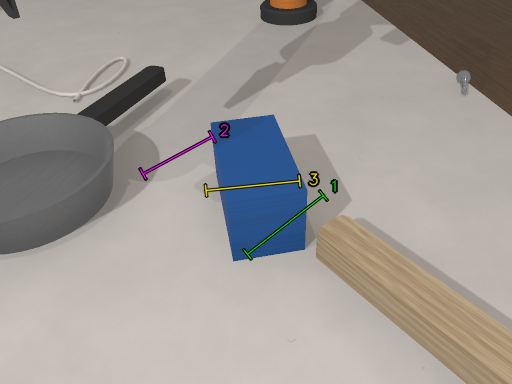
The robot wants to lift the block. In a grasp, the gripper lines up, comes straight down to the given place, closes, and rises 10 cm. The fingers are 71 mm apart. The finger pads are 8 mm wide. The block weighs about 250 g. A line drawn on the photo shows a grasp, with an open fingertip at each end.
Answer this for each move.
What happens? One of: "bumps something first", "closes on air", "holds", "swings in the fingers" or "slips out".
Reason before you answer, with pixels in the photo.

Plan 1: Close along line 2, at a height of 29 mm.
Open fingertips: (143, 173) and (212, 136)
Way in: clear.
Between the pads: nothing. They close 10 mm to the side of it.
Answer: closes on air
